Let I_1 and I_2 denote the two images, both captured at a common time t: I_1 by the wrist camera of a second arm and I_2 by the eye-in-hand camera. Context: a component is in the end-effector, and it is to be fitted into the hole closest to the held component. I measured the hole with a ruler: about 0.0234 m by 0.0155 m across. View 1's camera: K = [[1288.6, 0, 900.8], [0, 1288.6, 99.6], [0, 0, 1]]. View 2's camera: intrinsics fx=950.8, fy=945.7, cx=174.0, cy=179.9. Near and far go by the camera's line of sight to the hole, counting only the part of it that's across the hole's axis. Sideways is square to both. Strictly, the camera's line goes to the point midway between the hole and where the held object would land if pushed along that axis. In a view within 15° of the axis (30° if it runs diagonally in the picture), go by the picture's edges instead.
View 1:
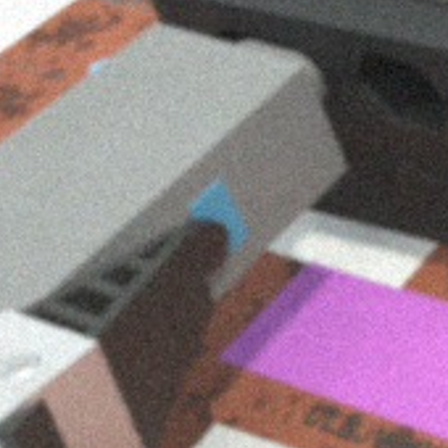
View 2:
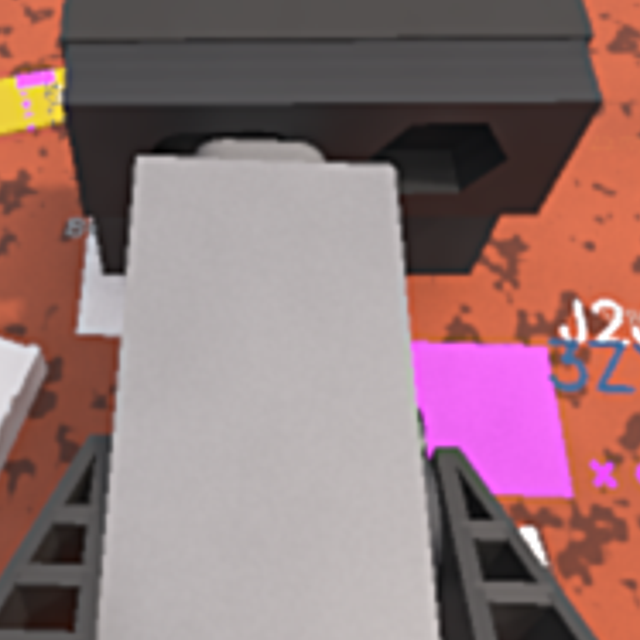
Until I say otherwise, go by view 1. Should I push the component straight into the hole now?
Not yet. Move the component 3.2 mm toward the top of the picture and 3.9 mm away from the viewer. Then guide it straight in.
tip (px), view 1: (283, 69)
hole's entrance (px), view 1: (264, 63)
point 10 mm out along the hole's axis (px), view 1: (231, 94)
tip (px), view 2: (257, 163)
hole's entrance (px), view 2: (225, 161)
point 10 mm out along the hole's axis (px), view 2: (226, 215)
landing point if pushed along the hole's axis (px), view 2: (257, 160)
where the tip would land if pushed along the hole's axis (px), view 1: (285, 68)
